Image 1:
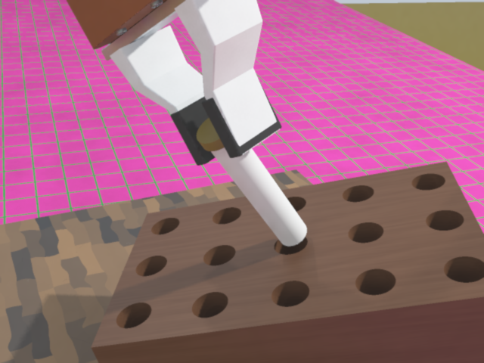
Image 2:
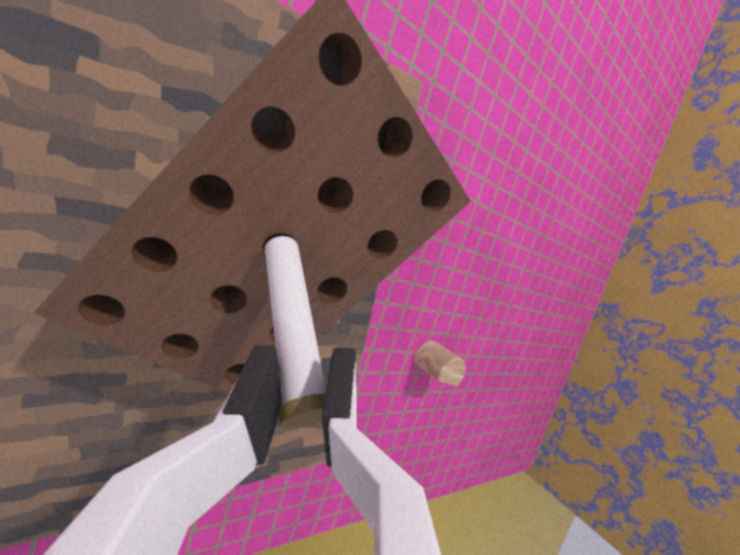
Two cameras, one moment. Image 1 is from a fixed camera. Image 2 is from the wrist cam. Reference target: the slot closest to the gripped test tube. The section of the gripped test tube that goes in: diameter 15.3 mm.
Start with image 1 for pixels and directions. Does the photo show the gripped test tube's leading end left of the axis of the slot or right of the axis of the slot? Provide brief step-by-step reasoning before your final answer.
Leading end at [293, 234], slot at [290, 244]
Gap along the axis ≈ 4.2 mm
Pushed straight in, it lands at [295, 241]
Its miss has a component of 5.3 px right
Scale that way ≈ 1.93 px/mm
Offset = 5.3 / 1.93 = 2.7 mm
So: Right
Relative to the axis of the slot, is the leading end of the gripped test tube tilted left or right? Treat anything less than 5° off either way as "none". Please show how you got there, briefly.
Leading end at [293, 234]
50 mm back along its center line: [249, 173]
If it were straight, that would be at [272, 149]
The difference has a component of 28.6 px left
At about 2.13 px/mm, that's 28.6 / 2.13 = 13.4 mm
Its back end leans asin(13.4 / 50) = 16° that way, so its leading end points right
So: Right
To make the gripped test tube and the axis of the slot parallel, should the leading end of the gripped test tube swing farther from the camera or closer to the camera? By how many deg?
14° closer
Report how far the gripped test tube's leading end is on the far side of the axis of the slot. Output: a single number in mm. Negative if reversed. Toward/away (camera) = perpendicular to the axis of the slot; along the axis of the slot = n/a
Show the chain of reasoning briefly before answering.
Image 1: leading end at [293, 234], slot at [290, 244]
Image 2: leading end at [281, 247], slot at [280, 249]
Let g be the gap along the axis, d the offset away from image 1's camera, and s the offset to the right in image 1
s ≈ 2.8 mm
In image 1 it looks 4.3 mm out along the axis: 0.82 g + 0.57 d = 4.3
In image 2 it looks -1.0 mm out along the axis: 0.43 g - 0.6 d - 0.68 s = -1.0
Solving: g = 4.2 mm, d = 1.5 mm
So: 1.5
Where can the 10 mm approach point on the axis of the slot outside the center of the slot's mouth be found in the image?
[286, 228]
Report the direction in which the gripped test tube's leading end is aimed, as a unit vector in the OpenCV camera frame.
[0.47, 0.62, 0.63]
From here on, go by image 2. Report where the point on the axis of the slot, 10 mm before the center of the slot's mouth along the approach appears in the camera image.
[281, 258]
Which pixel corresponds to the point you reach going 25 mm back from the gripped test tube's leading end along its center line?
[287, 287]
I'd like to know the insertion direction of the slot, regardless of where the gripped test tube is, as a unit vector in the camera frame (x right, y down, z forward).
[-0.29, -0.50, 0.82]
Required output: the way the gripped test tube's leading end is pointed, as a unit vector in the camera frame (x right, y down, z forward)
[-0.27, -0.77, 0.57]
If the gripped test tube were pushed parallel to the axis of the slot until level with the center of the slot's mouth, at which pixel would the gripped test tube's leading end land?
[280, 243]
